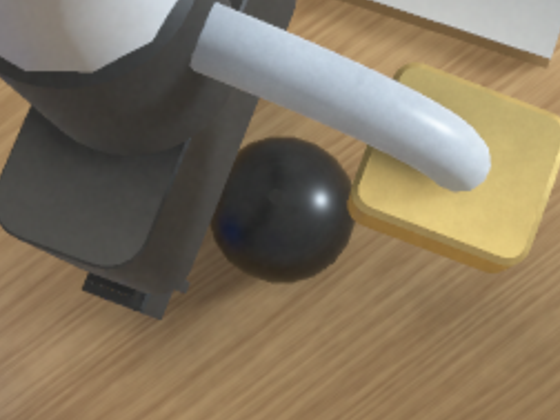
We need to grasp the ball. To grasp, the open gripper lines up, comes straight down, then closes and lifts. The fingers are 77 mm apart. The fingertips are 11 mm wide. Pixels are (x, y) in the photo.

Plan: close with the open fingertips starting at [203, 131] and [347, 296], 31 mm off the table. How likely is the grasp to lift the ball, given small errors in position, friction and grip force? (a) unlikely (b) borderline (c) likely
c
